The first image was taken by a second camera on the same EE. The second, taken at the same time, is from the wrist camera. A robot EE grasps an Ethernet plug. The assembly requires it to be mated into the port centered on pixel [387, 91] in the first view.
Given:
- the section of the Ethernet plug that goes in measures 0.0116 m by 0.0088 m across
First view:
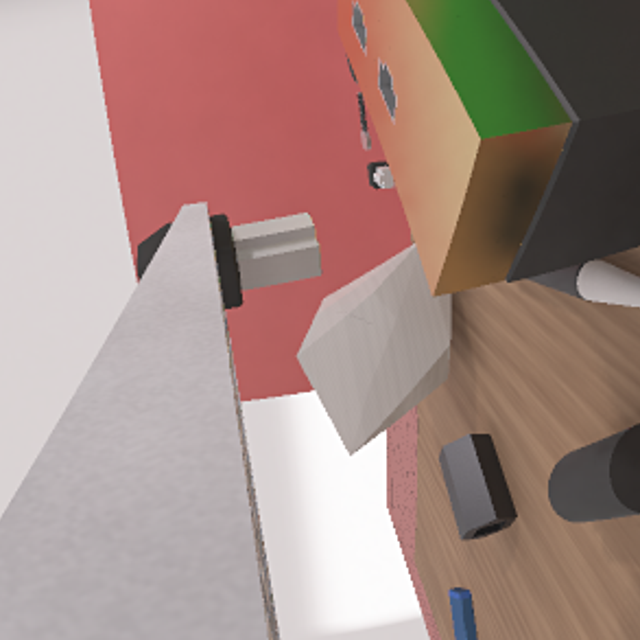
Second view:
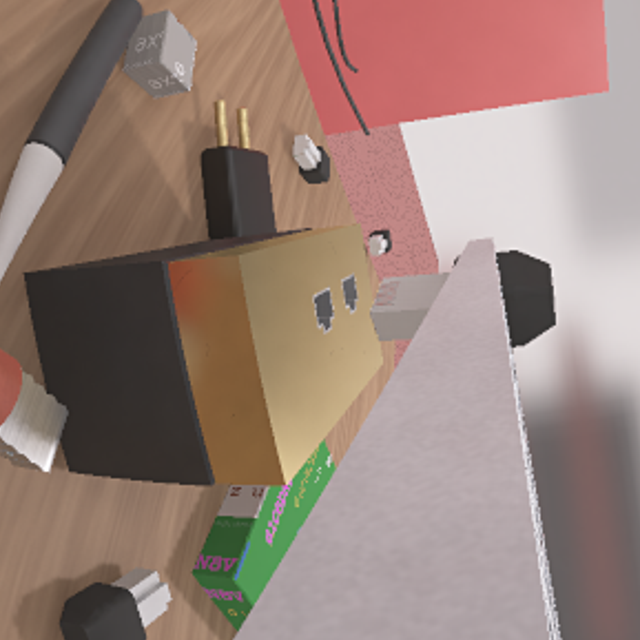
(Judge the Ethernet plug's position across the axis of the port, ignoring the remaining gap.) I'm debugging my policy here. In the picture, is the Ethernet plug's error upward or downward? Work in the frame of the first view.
Downward
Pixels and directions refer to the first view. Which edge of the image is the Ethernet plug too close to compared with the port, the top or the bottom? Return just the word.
bottom
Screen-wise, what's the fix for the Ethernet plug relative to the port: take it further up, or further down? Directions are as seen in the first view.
Take it further up on the screen.
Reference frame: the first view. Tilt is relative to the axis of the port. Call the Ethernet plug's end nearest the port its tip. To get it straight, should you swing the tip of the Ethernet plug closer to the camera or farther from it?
closer
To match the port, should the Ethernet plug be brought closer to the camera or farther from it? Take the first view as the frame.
Farther
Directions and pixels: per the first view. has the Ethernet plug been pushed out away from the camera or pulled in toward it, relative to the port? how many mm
pulled in toward the camera, 17.9 mm
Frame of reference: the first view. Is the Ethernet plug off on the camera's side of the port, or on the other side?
the camera's side
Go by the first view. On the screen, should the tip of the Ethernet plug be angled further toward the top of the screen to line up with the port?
No
